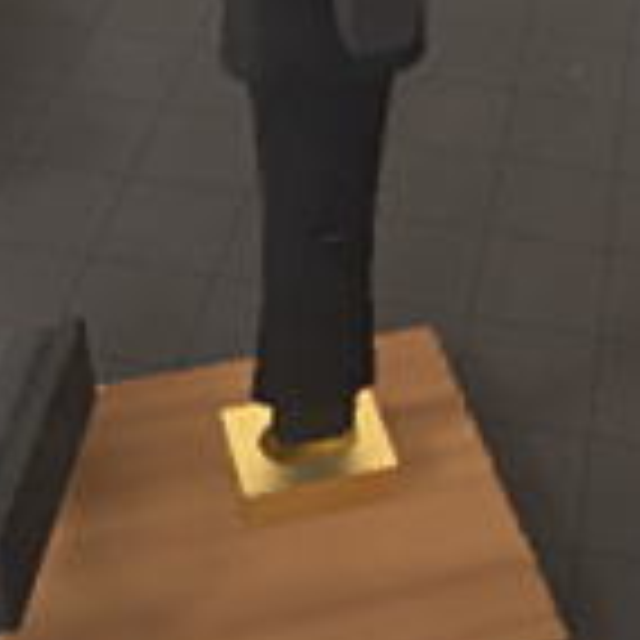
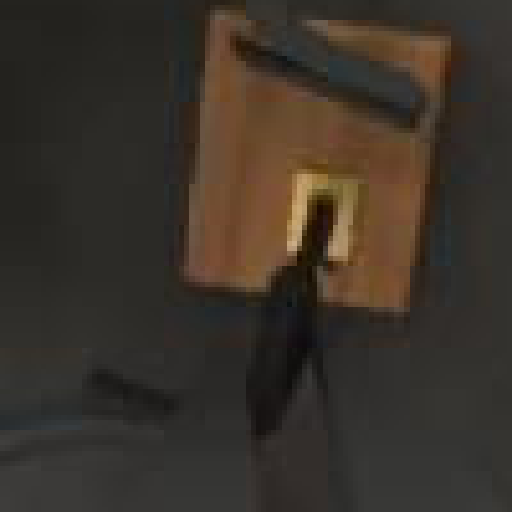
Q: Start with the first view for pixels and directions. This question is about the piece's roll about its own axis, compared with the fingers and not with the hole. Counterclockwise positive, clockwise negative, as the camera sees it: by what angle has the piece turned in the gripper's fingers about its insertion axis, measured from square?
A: -7°
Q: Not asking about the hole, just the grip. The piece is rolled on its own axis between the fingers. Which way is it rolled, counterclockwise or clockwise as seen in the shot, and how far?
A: Clockwise, 7°
